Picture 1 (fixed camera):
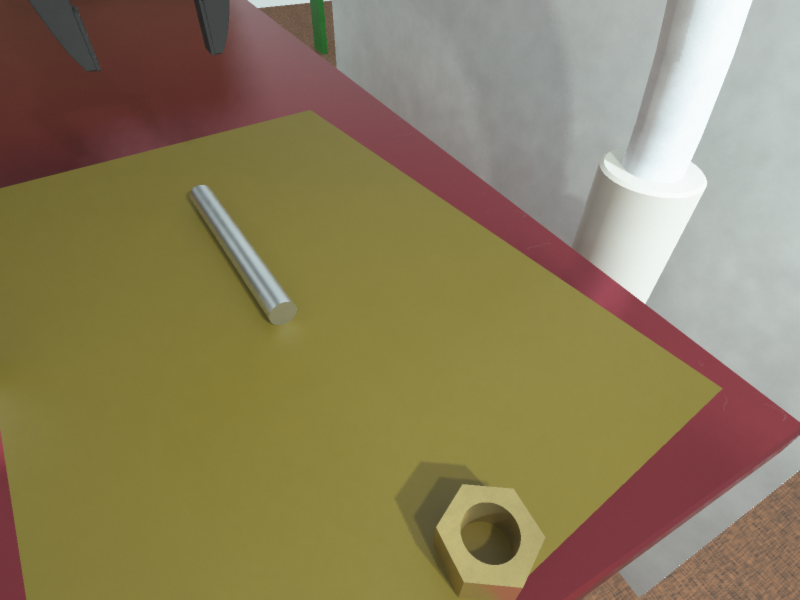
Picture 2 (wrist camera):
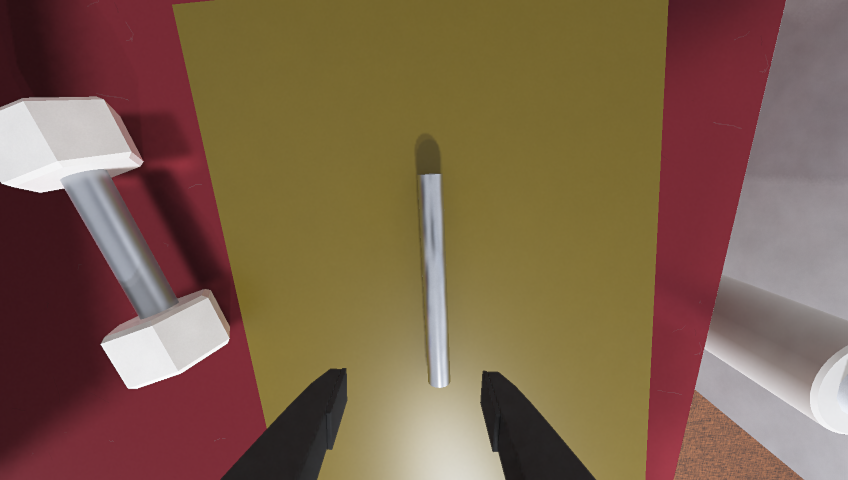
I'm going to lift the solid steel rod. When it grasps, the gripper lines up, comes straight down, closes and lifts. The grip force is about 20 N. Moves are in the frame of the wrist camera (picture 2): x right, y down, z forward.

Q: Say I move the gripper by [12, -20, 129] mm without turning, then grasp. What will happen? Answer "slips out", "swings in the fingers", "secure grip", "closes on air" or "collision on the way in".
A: secure grip

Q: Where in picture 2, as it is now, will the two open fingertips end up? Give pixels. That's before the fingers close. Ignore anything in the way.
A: [399, 289] and [470, 291]

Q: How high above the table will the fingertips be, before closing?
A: 7 mm

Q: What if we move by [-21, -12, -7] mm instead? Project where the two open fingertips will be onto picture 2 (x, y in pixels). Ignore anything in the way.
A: [289, 359] and [430, 362]

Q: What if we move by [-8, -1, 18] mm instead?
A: [337, 365] and [456, 367]

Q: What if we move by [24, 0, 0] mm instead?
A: [406, 384] and [540, 386]

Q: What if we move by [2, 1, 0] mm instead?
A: [351, 386] and [485, 389]

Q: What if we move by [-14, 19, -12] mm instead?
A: [304, 448] and [450, 451]

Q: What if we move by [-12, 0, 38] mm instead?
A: [339, 354] and [445, 356]
